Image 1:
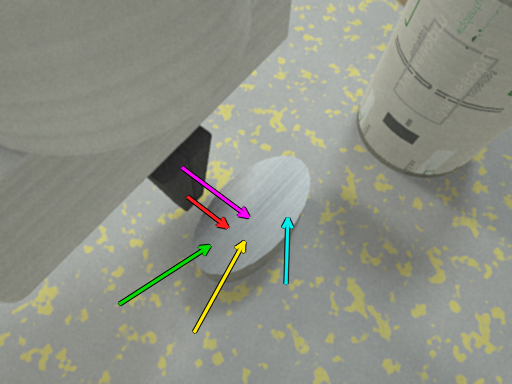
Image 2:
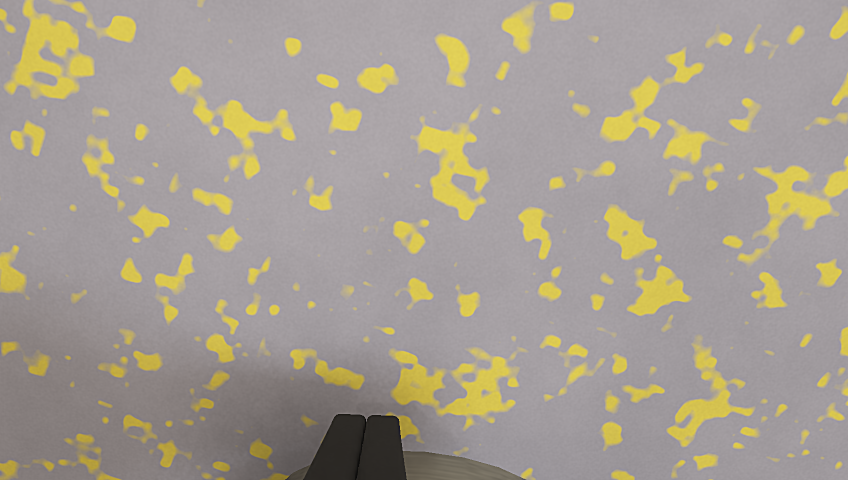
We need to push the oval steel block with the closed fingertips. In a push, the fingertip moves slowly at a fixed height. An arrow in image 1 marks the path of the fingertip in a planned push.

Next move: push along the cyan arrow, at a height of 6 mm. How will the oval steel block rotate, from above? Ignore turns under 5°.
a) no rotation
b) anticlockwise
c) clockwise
b
